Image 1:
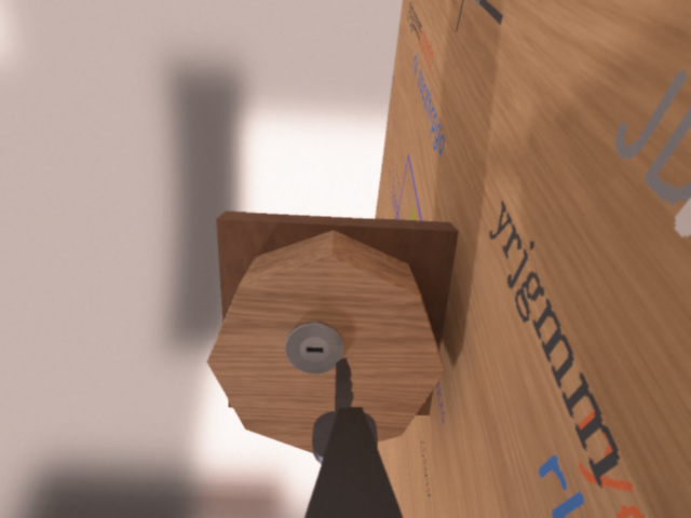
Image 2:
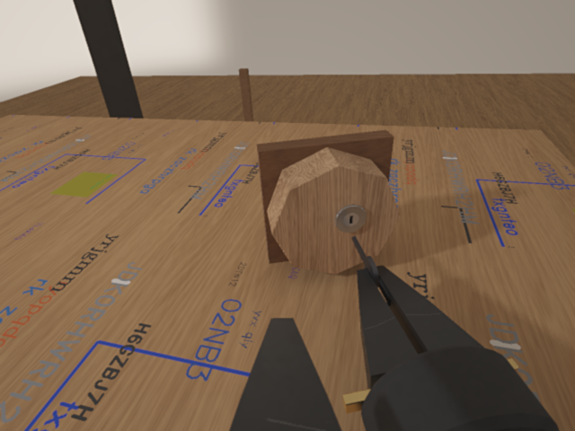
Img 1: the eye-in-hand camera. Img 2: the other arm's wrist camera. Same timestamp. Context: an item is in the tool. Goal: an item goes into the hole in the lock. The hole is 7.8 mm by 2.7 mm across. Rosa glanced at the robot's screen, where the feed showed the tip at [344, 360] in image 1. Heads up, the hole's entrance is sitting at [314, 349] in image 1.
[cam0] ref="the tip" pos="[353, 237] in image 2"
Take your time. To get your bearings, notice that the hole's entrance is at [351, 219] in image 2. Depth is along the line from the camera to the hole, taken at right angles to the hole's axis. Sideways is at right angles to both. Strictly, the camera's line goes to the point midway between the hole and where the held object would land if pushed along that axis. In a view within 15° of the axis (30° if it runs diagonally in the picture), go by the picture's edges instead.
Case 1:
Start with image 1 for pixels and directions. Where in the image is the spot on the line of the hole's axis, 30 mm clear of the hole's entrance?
[309, 393]

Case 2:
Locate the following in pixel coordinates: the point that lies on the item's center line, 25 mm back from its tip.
[344, 399]

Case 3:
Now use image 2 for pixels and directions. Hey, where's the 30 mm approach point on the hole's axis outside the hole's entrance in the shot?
[363, 240]

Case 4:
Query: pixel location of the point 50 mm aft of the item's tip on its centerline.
[374, 278]

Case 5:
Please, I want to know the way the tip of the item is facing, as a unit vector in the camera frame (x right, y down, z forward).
[-0.14, -0.53, 0.84]

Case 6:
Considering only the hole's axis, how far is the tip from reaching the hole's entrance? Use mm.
7 mm

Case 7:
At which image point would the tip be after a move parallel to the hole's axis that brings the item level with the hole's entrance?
[350, 232]

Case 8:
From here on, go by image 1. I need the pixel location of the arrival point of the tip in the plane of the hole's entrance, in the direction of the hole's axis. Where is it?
[344, 351]

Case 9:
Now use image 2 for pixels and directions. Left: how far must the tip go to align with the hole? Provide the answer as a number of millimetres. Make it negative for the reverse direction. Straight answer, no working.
-6

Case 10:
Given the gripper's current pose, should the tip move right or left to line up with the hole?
Right

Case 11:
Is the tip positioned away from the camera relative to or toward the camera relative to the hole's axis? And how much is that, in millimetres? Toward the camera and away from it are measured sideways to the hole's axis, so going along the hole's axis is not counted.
Away, 12 mm

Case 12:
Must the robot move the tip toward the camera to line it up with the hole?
Yes
